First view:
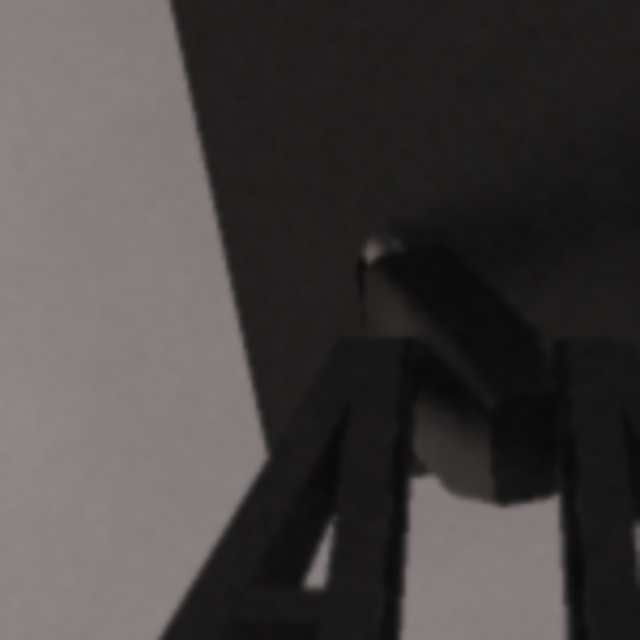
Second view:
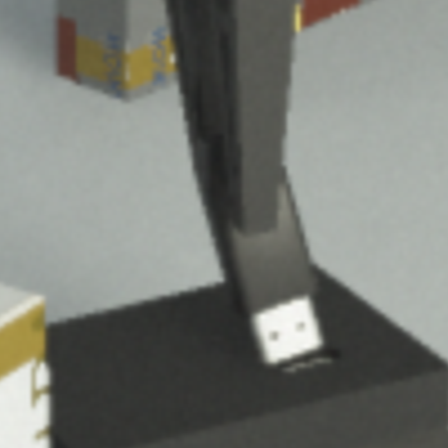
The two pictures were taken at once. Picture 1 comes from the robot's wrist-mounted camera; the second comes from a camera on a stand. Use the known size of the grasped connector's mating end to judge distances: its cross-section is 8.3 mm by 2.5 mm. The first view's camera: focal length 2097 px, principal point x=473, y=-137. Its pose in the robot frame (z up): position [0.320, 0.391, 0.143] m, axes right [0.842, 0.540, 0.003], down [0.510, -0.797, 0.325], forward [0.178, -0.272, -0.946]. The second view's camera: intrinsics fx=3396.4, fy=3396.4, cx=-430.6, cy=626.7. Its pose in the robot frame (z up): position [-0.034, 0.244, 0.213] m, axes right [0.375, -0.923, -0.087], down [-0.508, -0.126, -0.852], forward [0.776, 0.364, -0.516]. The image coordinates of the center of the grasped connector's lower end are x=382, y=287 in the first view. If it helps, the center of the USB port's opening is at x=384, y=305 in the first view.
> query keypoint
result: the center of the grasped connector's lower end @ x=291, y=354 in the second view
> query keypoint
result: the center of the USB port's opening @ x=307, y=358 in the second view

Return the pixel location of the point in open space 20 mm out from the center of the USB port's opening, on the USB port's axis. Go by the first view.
x=373, y=469

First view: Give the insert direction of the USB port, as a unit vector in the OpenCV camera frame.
[0.00, -0.33, 0.95]

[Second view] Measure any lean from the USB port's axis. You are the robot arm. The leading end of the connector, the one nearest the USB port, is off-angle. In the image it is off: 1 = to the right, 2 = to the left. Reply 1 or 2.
1

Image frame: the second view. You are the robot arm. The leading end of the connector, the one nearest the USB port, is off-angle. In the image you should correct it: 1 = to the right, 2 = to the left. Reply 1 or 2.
2

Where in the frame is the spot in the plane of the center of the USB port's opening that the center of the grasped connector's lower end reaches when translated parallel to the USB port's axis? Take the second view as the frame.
x=291, y=361

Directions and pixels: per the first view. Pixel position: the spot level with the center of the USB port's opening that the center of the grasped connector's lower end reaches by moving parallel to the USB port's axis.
x=383, y=279

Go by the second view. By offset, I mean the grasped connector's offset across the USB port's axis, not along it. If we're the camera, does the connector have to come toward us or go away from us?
away from us

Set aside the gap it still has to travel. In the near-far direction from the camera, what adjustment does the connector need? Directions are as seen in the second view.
Move it farther from the camera.

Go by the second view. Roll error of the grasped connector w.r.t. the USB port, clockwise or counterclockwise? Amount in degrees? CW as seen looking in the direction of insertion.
Clockwise, 9°

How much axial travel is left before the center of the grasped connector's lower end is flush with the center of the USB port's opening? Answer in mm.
1.0 mm

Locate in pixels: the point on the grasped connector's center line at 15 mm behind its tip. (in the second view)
x=260, y=243

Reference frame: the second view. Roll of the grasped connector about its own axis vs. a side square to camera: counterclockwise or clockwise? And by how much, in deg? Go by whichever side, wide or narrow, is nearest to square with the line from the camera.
Can't tell exactly from this view: probably between 5° counterclockwise and 37° counterclockwise. I'd look again from closer, or from another side.

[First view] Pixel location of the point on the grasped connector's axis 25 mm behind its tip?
x=499, y=418

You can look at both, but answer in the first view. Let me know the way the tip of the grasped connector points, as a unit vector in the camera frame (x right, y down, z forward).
[-0.32, -0.13, 0.94]

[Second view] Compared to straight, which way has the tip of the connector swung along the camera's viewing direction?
Toward the camera

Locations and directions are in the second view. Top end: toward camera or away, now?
away

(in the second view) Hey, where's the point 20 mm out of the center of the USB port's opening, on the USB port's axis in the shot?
x=311, y=216

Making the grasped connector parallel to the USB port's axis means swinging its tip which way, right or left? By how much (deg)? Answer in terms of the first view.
Right, 18°

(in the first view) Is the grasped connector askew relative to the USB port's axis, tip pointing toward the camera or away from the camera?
Away

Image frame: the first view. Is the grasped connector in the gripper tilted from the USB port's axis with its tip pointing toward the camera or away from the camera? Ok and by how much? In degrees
Away, 12°
